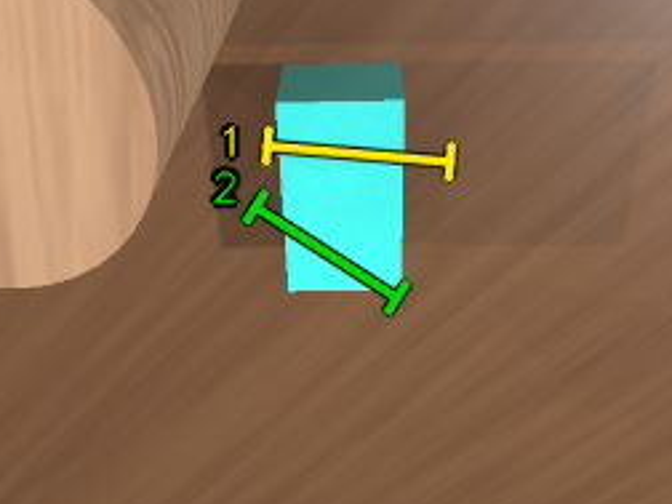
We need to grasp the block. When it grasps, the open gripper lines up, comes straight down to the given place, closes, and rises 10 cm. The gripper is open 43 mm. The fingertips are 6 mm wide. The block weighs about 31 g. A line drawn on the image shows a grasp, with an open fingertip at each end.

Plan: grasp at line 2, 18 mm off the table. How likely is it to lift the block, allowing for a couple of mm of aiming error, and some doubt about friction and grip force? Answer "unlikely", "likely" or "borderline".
unlikely
